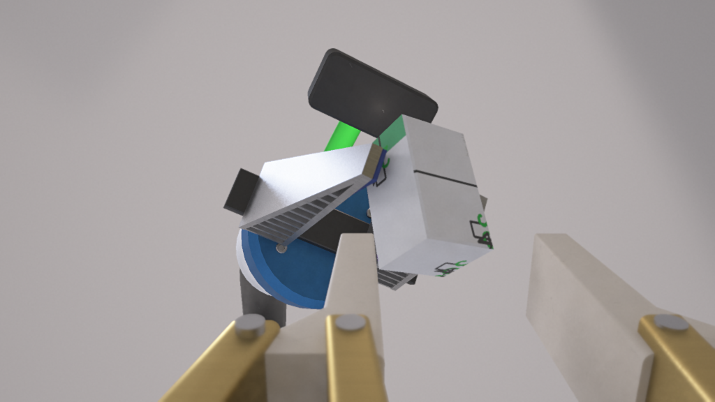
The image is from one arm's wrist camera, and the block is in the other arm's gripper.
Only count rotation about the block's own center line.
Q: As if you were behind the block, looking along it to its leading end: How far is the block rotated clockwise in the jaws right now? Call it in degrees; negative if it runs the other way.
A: 19
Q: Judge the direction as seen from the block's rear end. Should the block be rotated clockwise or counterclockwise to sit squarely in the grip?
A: Counterclockwise
